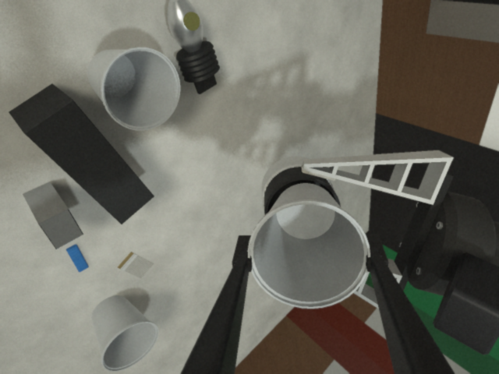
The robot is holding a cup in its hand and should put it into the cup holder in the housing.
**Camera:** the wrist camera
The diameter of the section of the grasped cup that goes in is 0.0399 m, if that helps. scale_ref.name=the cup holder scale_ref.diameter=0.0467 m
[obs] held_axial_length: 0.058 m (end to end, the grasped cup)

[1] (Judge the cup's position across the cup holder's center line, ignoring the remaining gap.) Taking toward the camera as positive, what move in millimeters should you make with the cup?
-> -1 mm
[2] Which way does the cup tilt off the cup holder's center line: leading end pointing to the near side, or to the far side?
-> far side
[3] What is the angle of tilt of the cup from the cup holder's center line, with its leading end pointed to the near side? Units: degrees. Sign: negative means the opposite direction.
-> -2.8
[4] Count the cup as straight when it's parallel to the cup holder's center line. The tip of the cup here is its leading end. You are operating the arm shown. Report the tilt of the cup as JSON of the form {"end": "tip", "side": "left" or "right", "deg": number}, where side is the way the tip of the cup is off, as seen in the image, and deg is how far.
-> {"end": "tip", "side": "right", "deg": 6.1}
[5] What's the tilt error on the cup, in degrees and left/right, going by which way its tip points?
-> 6.1° right
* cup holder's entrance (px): x=302, y=213
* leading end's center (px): x=305, y=212
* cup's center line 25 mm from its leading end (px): x=306, y=228
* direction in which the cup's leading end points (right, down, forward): [0.12, -0.30, 0.95]
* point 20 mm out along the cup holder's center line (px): x=306, y=226
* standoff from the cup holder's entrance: 2 mm
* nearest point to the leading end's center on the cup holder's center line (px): x=303, y=214
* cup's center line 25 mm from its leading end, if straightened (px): x=311, y=229
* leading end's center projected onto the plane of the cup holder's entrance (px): x=304, y=210
